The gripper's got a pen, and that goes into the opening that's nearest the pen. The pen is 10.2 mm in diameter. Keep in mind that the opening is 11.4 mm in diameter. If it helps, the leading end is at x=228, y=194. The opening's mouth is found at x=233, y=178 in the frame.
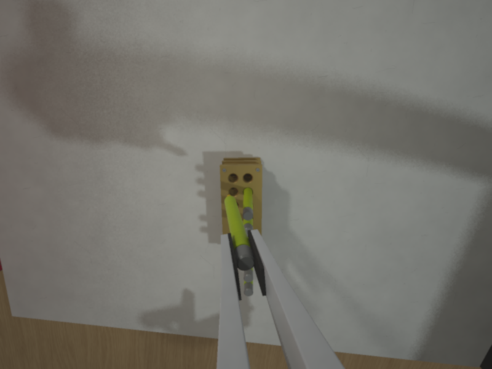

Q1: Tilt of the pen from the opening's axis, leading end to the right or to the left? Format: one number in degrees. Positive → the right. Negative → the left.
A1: -9
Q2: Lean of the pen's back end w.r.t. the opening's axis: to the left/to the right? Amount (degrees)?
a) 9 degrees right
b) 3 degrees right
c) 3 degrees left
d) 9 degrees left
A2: a
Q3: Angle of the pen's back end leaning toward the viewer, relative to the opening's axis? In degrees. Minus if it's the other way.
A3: 3
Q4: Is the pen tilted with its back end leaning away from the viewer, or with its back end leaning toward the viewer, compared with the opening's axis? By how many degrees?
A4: 3 degrees toward
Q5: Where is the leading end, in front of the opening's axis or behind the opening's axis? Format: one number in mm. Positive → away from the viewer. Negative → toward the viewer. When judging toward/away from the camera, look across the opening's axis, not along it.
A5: -0.1
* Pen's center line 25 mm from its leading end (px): x=230, y=203
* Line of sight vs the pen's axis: 19 degrees
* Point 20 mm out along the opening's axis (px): x=232, y=183
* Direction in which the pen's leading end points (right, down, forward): [-0.14, -0.26, 0.95]
